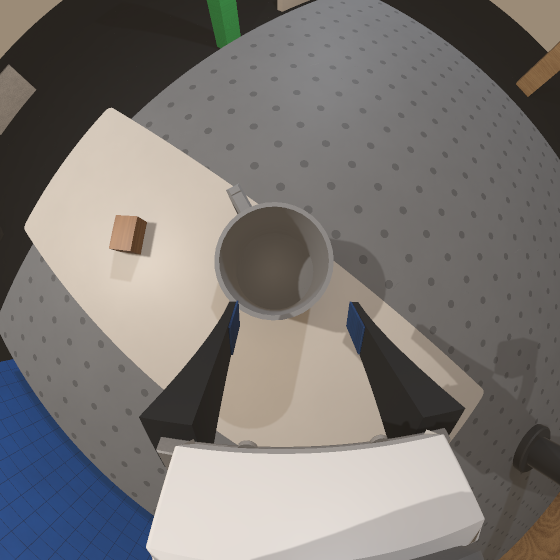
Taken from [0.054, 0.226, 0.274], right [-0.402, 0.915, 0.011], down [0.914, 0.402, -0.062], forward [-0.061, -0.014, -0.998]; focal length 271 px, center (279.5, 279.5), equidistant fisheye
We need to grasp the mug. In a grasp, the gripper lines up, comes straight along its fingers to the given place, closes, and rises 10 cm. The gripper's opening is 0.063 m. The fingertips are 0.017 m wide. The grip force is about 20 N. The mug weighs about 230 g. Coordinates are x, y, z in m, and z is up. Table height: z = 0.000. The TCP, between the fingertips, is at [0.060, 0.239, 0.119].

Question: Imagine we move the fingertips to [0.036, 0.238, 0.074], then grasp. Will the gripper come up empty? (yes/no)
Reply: no

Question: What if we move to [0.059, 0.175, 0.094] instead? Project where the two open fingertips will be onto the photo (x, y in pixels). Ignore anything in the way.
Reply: [163, 271] and [250, 272]

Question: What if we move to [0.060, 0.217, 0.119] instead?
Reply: [204, 297] and [313, 298]

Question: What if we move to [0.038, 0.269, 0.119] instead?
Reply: [301, 300] and [401, 299]

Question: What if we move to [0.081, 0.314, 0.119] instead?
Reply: [339, 393] and [429, 384]
